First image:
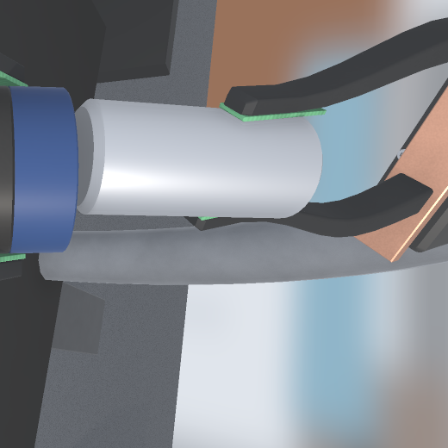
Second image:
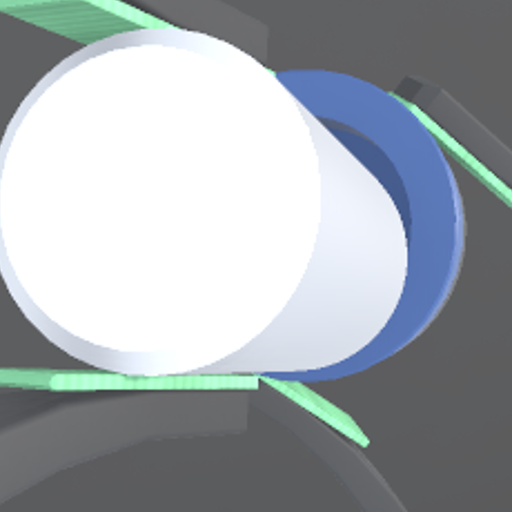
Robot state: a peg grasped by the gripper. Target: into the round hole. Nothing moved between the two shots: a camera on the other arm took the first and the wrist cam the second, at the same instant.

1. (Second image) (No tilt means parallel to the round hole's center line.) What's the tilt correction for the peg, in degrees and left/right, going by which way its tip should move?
2.0° left
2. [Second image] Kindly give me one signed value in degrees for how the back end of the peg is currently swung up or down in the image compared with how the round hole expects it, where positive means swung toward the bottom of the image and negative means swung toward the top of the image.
-3.8°
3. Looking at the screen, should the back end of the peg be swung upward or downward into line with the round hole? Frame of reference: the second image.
downward
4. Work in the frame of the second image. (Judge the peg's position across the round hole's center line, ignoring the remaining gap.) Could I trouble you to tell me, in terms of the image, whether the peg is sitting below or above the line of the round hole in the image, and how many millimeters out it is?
Below, 5 mm
